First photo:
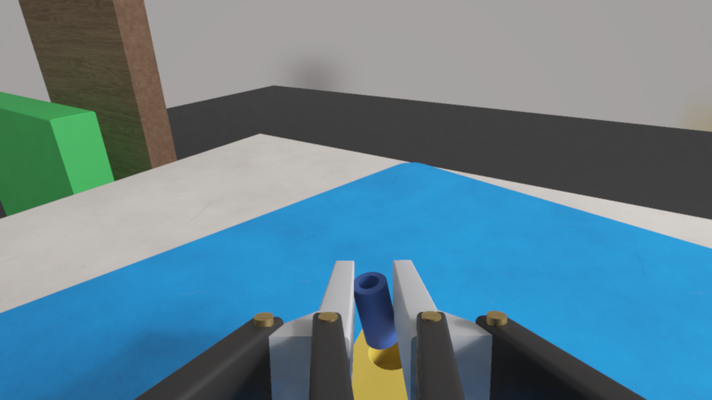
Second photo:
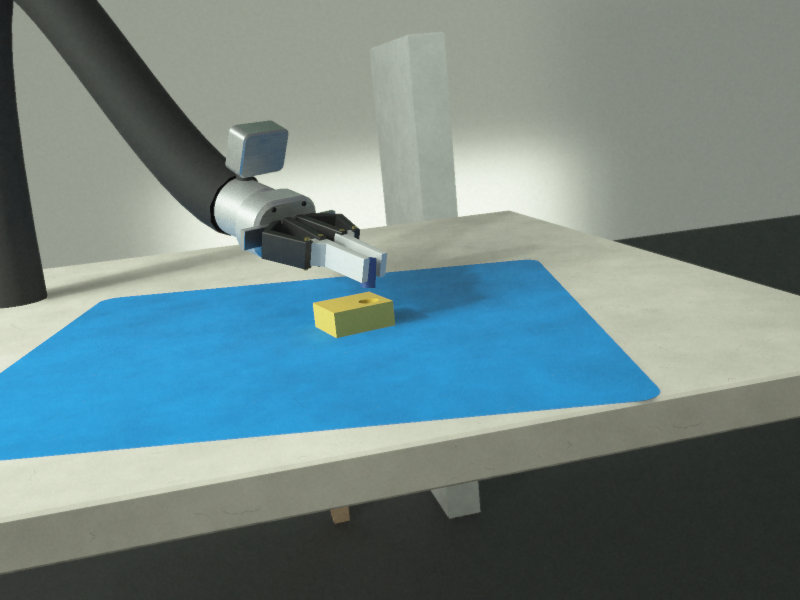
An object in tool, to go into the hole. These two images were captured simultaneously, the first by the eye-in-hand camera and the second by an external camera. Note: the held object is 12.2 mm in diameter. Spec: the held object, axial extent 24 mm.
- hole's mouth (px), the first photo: (390, 353)
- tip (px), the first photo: (382, 336)
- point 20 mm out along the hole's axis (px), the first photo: (391, 310)
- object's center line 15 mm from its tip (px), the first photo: (374, 304)
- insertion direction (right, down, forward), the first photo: [0.02, 0.91, 0.42]
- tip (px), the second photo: (368, 287)
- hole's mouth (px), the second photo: (368, 300)
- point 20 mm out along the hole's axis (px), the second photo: (366, 276)
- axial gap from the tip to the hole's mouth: 10 mm
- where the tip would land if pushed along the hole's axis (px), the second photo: (369, 299)
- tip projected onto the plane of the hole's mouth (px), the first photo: (381, 358)
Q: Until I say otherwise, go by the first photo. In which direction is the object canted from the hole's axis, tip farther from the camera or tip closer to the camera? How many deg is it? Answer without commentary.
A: 1° farther
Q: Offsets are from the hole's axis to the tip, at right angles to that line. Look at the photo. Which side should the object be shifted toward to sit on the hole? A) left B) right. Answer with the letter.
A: B
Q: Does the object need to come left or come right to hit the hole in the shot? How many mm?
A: Right, 3 mm
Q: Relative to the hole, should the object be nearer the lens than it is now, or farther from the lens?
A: Farther
